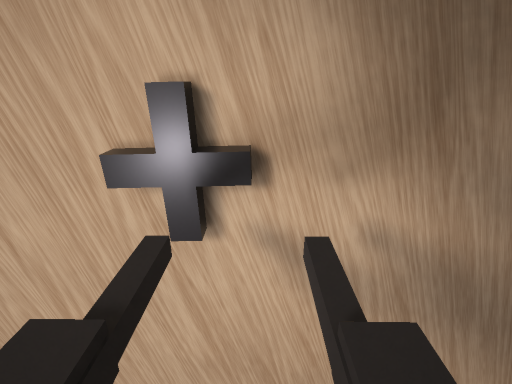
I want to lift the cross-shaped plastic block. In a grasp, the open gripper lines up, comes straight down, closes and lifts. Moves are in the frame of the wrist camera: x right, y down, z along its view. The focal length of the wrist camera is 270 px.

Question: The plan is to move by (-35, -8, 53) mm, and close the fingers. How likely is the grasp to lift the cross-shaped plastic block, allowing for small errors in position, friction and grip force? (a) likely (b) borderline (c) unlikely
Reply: a

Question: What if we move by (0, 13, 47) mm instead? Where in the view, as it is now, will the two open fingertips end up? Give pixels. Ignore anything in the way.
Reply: (194, 250) and (290, 250)

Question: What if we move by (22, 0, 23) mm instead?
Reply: (222, 237) and (335, 237)
